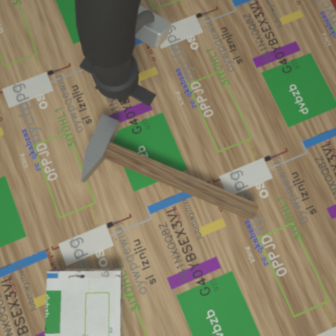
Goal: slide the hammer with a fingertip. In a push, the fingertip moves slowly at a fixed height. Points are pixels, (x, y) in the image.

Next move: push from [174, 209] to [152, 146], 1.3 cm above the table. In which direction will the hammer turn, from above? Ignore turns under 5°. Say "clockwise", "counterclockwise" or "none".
counterclockwise
